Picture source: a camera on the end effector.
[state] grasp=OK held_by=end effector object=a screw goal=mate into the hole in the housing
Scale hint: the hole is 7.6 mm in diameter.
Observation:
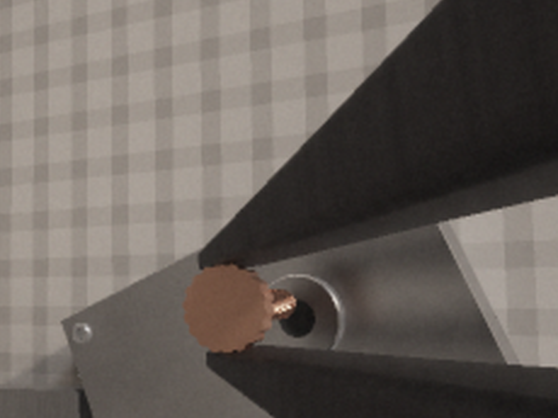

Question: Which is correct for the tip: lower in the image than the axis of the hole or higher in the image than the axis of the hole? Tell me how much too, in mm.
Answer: Higher, 3.2 mm
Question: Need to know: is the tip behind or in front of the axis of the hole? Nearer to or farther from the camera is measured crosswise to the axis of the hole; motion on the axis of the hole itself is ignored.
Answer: Behind
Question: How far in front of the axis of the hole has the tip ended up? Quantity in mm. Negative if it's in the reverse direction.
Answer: -2.0
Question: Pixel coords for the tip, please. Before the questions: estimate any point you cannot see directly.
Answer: (281, 303)
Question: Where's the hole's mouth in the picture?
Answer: (296, 318)
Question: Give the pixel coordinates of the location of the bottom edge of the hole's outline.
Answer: (299, 337)
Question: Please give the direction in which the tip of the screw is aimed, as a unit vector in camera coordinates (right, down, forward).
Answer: [0.44, 0.06, 0.89]
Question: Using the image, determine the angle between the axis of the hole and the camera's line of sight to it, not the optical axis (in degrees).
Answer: 18 deg
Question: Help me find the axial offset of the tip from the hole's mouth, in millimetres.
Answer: 2.4 mm
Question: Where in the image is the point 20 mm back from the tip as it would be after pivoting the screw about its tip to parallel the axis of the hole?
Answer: (242, 306)
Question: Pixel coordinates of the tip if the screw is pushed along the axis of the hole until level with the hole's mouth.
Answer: (285, 303)
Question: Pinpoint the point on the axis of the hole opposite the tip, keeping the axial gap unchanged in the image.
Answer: (292, 319)
